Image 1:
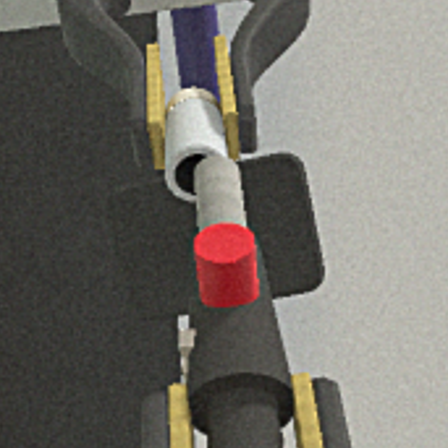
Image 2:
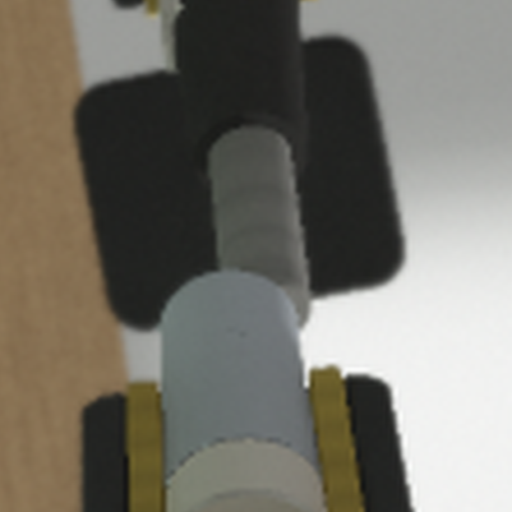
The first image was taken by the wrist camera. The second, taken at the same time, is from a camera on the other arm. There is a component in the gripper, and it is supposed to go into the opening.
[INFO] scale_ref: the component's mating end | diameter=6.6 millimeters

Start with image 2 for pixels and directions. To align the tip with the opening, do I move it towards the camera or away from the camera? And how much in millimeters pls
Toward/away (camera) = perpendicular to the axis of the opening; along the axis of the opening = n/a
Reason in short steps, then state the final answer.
Tip at (268, 314), opening at (228, 325)
Gap along the axis ≈ 3.5 mm
Pushed straight in, it lands at (271, 342)
Its miss has a component of 21.3 px away from the camera
Scale that way ≈ 11.38 px/mm
Offset = 21.3 / 11.38 = 1.9 mm
Final answer: Towards, 1.9 mm
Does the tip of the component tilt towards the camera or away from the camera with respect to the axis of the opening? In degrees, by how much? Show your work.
Tip at (268, 314)
30 mm back along its center line: (239, 66)
If it were straight, that would be at (244, 123)
The difference has a component of 61.0 px towards the camera
At about 10.05 px/mm, that's 61.0 / 10.05 = 6.1 mm
Its back end leans asin(6.1 / 30) = 12° that way, so its tip points away from the camera
Final answer: Away, 12°
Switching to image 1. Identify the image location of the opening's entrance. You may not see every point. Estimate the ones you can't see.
(197, 174)
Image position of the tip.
(216, 172)
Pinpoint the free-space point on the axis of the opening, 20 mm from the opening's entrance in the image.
(201, 240)
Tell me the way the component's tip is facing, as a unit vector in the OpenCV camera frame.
[0.00, -0.69, 0.73]
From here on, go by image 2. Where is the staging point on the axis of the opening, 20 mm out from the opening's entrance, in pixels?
(215, 185)
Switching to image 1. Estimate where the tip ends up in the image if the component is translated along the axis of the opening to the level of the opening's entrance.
(215, 162)
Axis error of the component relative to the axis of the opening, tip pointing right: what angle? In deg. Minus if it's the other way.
0
